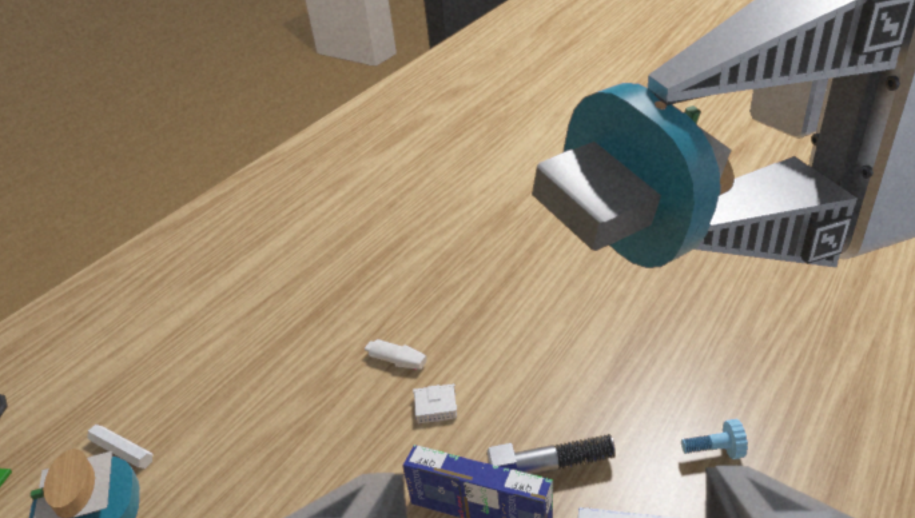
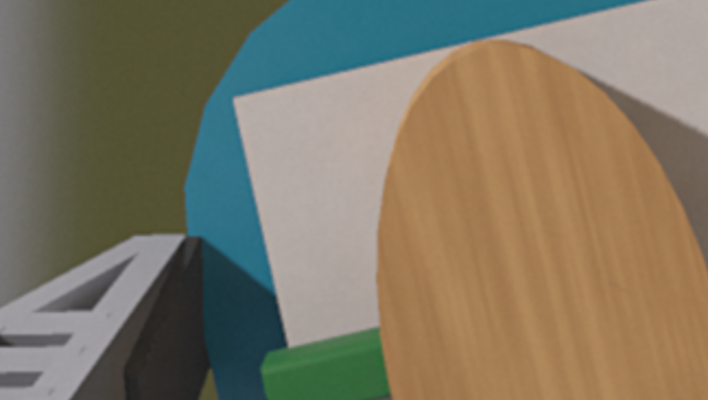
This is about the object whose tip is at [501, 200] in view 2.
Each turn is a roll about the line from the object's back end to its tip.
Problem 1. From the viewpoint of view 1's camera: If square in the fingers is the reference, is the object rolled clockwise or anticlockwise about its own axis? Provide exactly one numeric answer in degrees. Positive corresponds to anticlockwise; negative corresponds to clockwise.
-11.5
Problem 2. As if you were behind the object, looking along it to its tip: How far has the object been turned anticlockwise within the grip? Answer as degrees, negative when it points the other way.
11.5
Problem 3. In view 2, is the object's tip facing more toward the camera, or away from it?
Away
